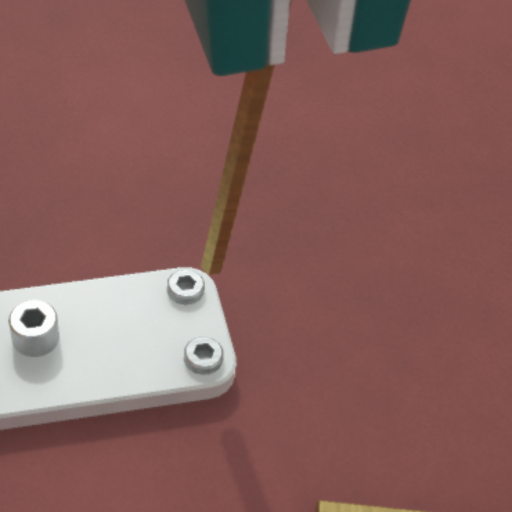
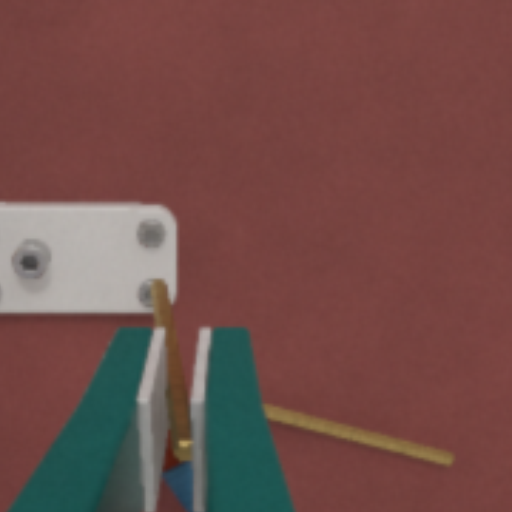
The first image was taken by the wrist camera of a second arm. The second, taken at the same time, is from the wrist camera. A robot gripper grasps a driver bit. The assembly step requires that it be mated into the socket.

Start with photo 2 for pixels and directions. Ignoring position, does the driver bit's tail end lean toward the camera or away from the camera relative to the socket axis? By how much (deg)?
Toward, 1.9 deg
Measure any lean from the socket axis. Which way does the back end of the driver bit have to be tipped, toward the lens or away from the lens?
Away from the lens
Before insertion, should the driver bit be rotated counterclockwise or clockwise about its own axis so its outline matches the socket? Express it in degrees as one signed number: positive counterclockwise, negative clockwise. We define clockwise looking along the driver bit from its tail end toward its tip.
-1.6
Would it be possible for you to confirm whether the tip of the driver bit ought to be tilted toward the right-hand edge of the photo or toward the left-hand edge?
It ought to be tilted toward the right-hand edge.
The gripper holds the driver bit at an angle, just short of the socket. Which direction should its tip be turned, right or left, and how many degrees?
Right, 5.2 degrees
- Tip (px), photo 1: (211,267)
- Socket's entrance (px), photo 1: (32,317)
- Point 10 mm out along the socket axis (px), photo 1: (27,279)
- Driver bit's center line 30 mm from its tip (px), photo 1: (247,120)
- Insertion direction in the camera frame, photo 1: [-0.01, 0.58, 0.81]
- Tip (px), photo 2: (158,285)
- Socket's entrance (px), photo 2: (29,263)
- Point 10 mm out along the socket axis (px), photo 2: (21,279)
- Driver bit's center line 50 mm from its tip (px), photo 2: (176,394)
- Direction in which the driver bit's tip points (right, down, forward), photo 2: [-0.16, -0.36, 0.92]
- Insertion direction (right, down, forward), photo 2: [-0.06, -0.37, 0.93]
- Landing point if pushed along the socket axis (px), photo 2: (160,270)
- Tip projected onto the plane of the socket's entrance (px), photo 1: (208,301)
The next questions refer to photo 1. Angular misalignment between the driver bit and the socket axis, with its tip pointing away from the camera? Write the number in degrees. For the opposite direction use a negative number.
-1.0
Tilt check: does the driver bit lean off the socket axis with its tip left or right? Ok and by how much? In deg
Left, 5.5 deg
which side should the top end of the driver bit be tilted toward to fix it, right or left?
left
